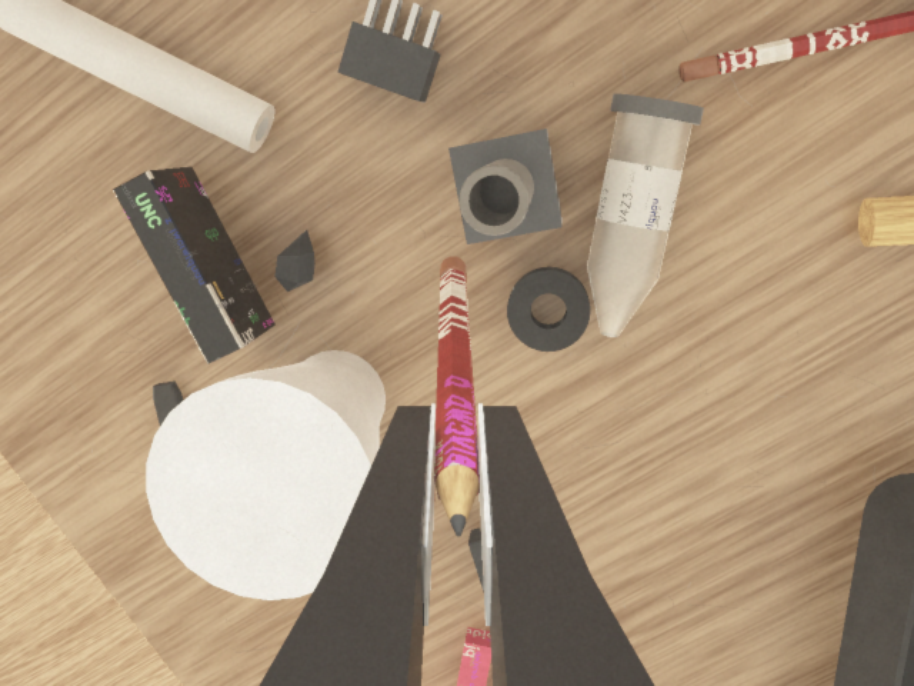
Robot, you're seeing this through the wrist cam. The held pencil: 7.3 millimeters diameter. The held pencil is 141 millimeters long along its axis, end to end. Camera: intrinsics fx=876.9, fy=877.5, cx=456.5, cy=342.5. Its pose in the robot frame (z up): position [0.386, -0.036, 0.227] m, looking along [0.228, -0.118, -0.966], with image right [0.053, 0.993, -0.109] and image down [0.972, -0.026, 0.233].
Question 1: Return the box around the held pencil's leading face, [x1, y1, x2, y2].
[443, 258, 462, 277]
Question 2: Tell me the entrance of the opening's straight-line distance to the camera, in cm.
24.9 cm
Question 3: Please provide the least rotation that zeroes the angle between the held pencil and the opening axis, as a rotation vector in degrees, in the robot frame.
[6, -6, 0]
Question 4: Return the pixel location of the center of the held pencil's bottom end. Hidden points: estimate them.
(453, 268)
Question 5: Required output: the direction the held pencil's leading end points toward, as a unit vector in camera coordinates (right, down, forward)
[-0.01, -0.32, 0.95]
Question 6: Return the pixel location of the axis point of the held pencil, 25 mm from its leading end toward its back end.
(453, 292)
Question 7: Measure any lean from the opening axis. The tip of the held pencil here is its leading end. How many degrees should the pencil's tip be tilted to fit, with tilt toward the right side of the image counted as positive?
7°
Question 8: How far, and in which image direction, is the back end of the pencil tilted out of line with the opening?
7° to the right
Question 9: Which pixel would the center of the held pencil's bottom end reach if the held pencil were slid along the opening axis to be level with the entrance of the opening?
(454, 265)
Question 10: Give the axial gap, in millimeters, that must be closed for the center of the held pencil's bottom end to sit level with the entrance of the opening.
Hard to tell from nearly end-on: probably 0 to 16 mm. A side view would help.
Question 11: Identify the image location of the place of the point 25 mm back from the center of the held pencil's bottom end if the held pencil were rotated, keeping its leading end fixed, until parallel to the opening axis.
(442, 282)
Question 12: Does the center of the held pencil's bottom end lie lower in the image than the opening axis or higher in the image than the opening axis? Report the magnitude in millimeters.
19 mm lower
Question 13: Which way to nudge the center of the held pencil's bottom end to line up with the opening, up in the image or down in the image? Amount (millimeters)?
19 mm up
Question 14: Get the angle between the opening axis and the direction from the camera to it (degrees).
6
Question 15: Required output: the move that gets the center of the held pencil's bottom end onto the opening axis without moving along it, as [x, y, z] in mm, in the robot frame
[-17.9, 12.0, 0.0]
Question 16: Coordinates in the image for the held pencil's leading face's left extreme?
(443, 268)
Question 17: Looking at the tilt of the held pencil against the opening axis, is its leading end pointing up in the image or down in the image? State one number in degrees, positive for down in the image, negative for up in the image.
-5
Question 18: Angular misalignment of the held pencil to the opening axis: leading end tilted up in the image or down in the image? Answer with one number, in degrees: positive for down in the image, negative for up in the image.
-5
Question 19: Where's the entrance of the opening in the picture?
(493, 200)
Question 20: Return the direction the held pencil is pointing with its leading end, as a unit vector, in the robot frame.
[-0.10, -0.11, -0.99]
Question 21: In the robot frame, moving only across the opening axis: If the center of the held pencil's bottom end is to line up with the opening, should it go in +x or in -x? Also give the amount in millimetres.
18 mm -x
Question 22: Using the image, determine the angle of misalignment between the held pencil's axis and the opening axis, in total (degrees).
9
